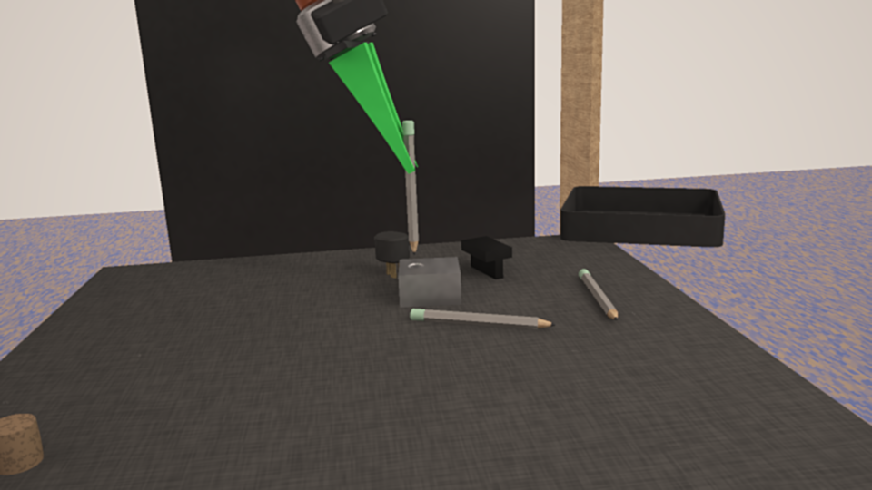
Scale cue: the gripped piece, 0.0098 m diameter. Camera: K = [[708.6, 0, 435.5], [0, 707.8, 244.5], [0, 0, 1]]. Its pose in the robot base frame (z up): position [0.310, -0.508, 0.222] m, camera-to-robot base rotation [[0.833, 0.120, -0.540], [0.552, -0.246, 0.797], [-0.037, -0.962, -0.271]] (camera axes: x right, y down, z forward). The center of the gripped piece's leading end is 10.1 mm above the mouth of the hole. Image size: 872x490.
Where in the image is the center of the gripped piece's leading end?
[414, 255]
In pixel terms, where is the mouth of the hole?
[416, 265]
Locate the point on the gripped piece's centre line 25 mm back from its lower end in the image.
[413, 228]
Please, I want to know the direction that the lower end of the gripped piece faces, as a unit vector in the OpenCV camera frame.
[0.04, 0.96, 0.28]
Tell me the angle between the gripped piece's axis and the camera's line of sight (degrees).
73
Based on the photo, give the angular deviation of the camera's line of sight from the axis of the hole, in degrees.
73
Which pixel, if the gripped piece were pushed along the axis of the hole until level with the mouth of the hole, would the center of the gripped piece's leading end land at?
[414, 265]
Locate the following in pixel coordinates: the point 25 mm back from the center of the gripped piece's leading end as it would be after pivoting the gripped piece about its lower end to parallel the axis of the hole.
[413, 228]
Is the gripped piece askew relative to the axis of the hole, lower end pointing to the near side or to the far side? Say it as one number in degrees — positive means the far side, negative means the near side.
0
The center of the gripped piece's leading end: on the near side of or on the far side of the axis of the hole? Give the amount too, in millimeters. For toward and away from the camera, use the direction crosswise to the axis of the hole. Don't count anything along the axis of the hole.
Hard to tell from this view: somewhere between 6 mm to the near side and 7 mm to the far side. I'd look again from closer, or from another side.
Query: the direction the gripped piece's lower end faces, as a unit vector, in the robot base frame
[0.00, 0.01, -1.00]
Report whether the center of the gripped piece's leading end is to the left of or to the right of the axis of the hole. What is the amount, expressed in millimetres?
1 mm left
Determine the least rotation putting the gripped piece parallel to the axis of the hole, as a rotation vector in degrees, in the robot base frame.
[0, 0, 0]
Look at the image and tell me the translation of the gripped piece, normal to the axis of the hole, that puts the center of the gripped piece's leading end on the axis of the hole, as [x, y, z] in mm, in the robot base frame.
[1.2, 0.3, 0.0]
